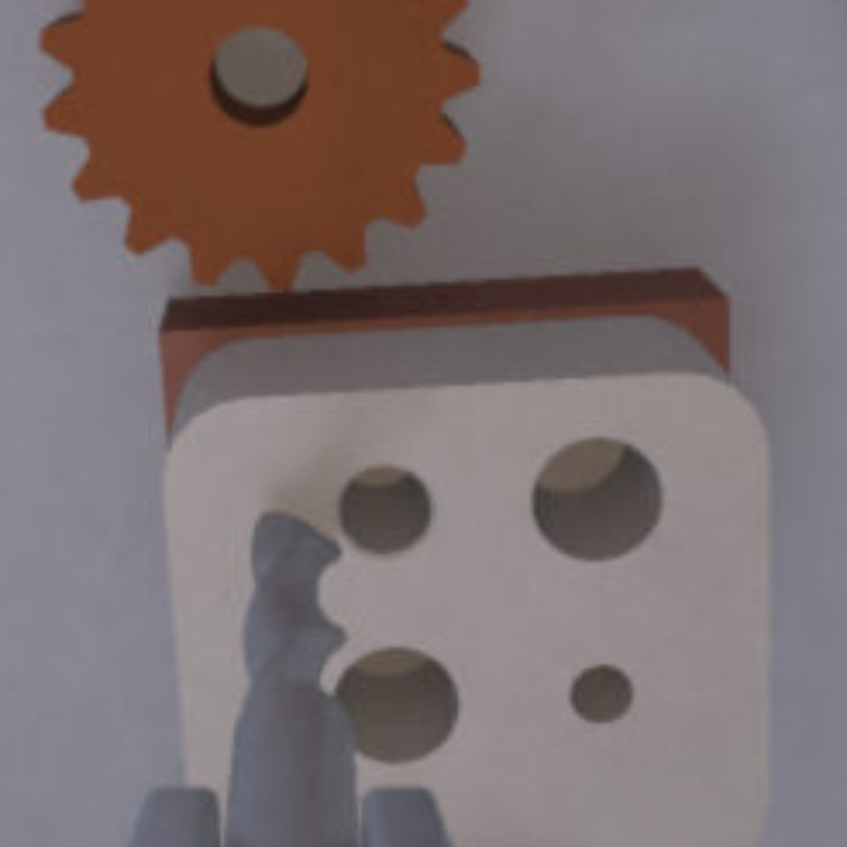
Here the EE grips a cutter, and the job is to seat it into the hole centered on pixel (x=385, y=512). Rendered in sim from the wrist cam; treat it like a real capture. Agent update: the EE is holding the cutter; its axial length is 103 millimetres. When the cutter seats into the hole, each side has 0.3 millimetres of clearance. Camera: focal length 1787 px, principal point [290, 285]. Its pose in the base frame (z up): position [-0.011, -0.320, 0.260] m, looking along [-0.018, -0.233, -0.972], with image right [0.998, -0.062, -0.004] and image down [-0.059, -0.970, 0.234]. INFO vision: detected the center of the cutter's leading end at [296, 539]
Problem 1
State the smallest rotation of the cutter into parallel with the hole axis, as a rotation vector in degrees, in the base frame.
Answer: [3, 0, 0]
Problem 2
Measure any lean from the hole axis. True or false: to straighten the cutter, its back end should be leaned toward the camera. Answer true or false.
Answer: false
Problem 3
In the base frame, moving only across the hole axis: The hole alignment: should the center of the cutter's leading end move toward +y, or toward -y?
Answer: +y
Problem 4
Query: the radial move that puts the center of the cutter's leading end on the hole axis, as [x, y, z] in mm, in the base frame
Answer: [11.3, 1.4, 0.0]
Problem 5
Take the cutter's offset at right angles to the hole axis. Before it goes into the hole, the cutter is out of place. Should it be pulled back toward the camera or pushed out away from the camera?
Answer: Pulled back
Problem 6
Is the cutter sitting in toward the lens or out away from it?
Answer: out
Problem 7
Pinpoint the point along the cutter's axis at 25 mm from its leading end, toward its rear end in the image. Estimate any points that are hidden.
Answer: [295, 611]
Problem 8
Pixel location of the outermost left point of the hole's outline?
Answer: [338, 515]
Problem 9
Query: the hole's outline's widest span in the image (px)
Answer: 93
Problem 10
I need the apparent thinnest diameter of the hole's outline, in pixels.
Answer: 87
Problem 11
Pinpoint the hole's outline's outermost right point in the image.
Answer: [431, 509]
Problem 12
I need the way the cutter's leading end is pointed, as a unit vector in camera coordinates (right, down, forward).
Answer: [0.01, -0.18, 0.98]
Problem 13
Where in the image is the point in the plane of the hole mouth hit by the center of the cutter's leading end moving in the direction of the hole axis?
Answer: [296, 528]
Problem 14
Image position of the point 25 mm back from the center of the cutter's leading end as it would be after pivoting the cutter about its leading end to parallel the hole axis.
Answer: [296, 622]
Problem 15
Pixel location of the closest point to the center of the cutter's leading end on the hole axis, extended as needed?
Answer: [386, 522]
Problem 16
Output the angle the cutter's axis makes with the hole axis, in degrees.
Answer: 3
